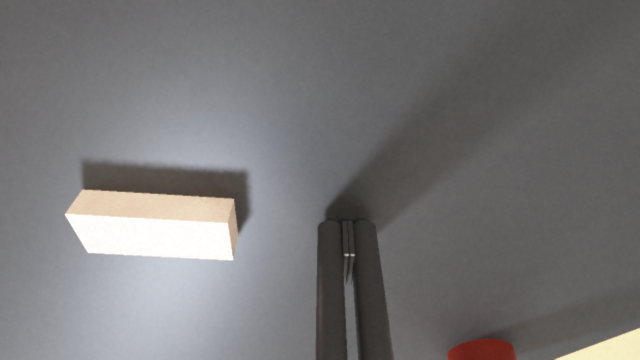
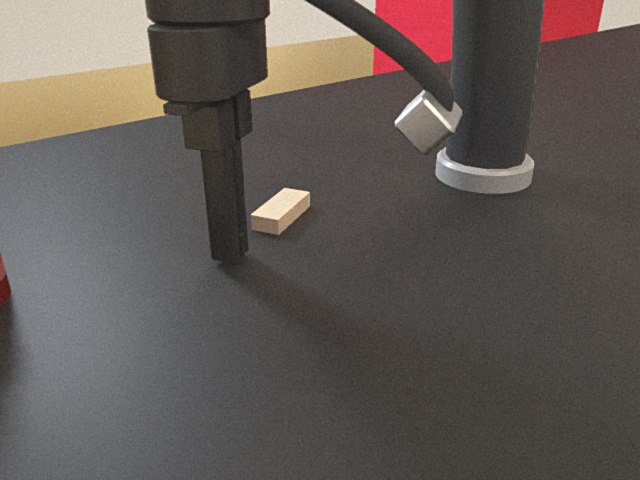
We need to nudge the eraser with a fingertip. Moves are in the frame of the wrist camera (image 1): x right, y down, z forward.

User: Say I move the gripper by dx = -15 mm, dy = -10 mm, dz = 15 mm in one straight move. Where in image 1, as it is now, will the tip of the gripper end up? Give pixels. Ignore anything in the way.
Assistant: (311, 211)

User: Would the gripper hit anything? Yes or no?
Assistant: Yes
